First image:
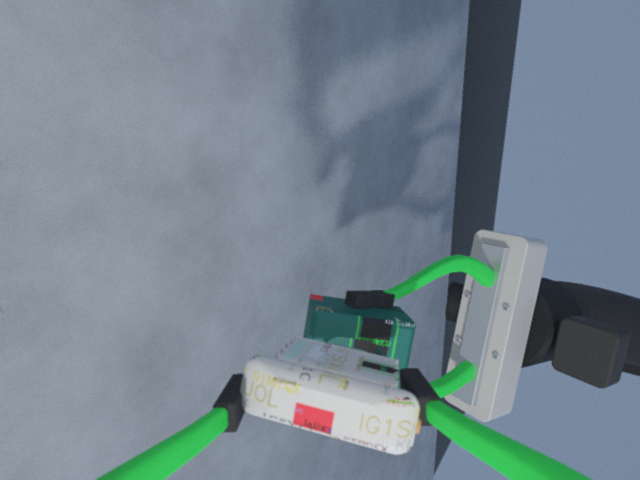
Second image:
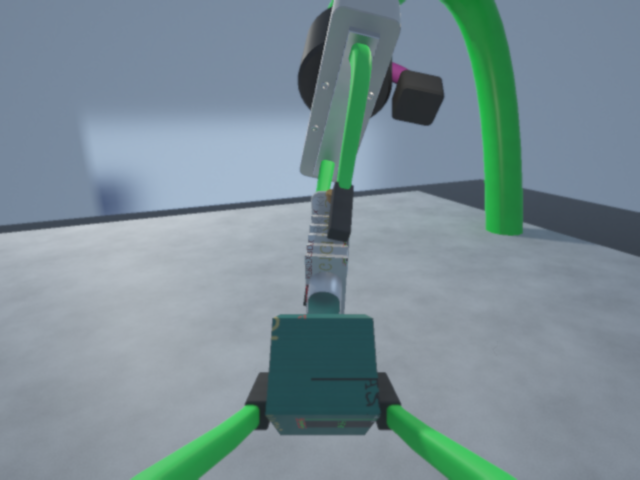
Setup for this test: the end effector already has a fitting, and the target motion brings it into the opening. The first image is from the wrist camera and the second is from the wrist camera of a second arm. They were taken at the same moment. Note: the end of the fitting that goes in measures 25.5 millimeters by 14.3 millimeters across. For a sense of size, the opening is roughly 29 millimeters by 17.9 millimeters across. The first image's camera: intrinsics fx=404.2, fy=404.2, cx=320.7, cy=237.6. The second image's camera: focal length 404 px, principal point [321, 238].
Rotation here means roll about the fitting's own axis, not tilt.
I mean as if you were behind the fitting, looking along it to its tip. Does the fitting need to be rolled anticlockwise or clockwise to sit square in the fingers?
anticlockwise
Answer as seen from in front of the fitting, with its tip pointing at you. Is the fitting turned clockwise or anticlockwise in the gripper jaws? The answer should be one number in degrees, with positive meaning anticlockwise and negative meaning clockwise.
12
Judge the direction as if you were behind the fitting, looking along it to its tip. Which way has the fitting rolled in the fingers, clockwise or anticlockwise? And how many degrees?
clockwise, 12 degrees
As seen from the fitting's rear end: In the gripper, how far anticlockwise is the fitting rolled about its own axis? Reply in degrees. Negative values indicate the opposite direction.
-12
